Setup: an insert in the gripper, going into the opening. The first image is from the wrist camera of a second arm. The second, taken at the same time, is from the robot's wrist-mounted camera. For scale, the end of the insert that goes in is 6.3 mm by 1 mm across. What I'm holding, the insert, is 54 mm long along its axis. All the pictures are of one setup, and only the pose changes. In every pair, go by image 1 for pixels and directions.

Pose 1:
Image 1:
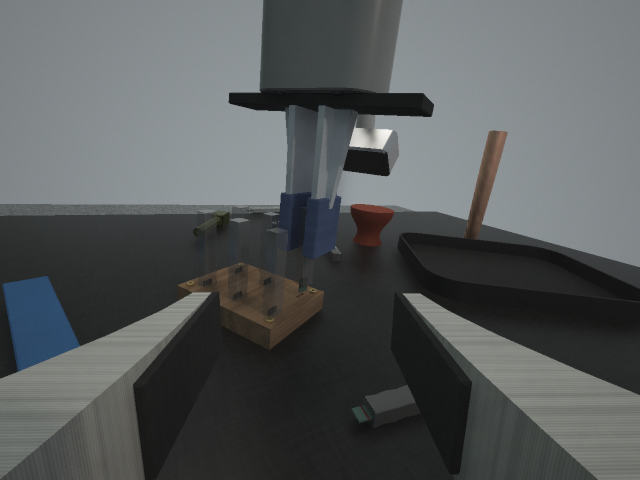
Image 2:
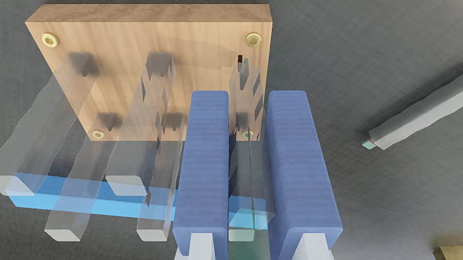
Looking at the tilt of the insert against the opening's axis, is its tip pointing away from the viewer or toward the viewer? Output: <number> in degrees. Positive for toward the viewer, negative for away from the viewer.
0
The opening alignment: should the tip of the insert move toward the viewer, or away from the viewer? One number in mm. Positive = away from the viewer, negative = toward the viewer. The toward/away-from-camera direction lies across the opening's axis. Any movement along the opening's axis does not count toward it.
-0.4
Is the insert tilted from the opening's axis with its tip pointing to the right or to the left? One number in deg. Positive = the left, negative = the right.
0
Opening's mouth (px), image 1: x=299, y=295
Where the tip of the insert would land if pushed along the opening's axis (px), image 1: x=302, y=295
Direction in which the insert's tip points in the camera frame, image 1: [-0.10, 0.95, 0.29]

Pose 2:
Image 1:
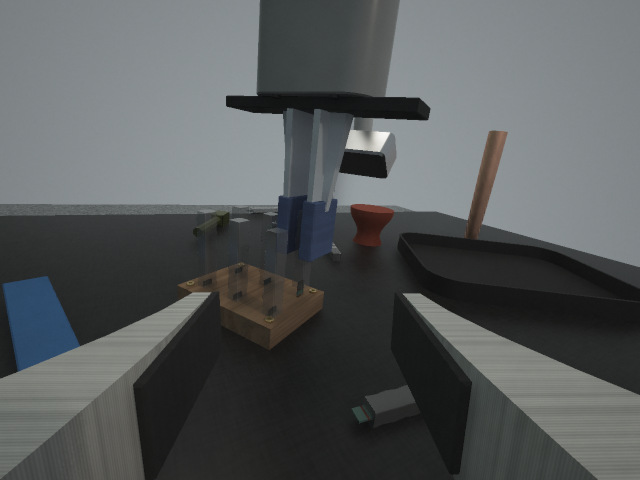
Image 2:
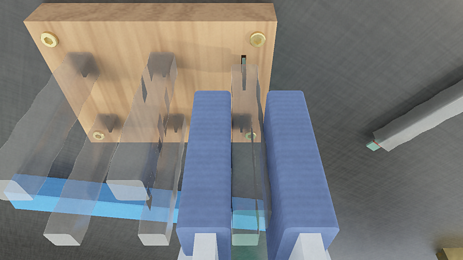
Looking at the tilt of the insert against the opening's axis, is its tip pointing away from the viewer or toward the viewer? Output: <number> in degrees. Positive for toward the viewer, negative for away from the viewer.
0
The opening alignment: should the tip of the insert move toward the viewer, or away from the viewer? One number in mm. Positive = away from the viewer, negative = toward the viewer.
0.0
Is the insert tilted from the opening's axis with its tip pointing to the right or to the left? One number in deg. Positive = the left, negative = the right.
0
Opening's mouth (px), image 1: x=299, y=295
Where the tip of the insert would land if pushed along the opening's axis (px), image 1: x=299, y=295
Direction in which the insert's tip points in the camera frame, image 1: [-0.10, 0.95, 0.29]

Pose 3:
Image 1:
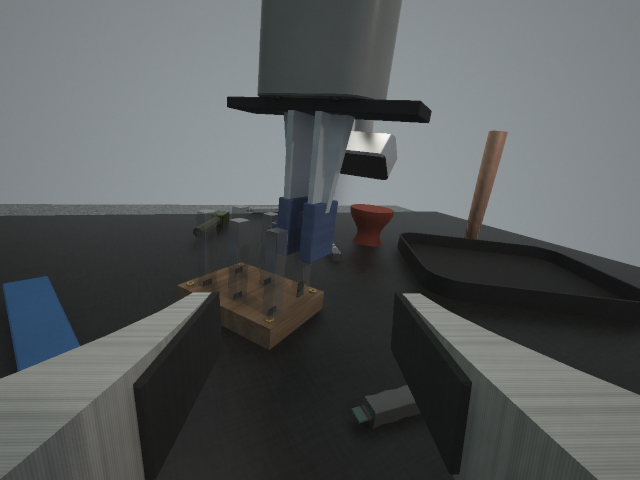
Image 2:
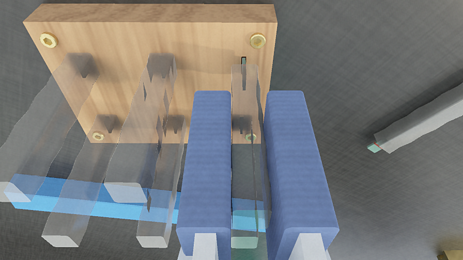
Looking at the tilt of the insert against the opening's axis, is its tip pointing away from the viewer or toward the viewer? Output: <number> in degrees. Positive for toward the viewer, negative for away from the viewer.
0
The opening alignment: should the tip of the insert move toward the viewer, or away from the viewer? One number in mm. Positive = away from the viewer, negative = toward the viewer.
0.0
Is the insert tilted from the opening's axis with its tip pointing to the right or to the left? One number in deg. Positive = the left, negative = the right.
0
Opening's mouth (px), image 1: x=299, y=295
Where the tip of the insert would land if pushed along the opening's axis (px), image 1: x=299, y=295
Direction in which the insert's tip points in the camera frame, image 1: [-0.11, 0.95, 0.29]

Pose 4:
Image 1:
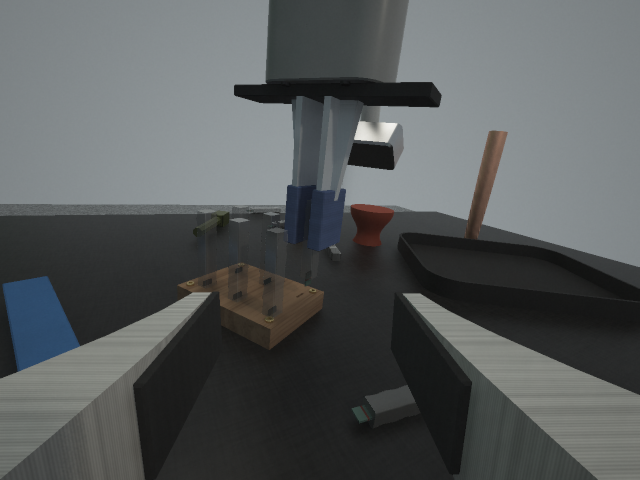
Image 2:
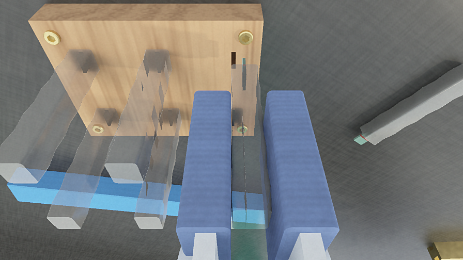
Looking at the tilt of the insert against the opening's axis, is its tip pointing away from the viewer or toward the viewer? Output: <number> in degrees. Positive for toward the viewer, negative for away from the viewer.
0
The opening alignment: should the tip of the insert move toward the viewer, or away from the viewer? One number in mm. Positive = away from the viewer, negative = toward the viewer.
-0.9
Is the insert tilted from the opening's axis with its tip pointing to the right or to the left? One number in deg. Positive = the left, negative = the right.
0
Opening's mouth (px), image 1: x=299, y=295
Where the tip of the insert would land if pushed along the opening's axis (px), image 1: x=306, y=295
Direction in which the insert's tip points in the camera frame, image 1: [-0.10, 0.95, 0.29]

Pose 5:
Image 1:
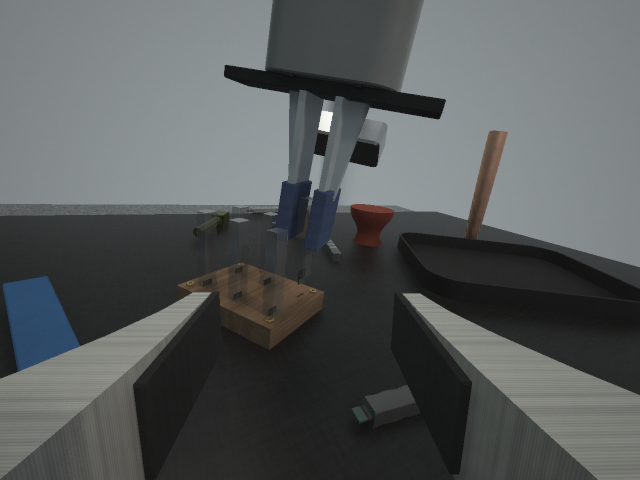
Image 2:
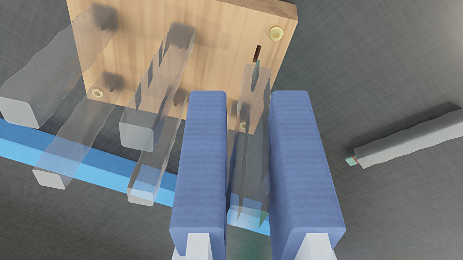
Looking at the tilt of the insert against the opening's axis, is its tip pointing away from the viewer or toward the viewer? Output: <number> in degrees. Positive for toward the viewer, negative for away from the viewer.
0
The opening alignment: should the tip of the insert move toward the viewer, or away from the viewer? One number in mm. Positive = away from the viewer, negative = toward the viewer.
0.0
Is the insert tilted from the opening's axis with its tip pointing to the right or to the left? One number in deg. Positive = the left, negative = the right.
0
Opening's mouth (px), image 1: x=299, y=295
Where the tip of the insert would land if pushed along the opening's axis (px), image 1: x=299, y=295
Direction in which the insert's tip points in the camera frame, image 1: [-0.10, 0.95, 0.29]
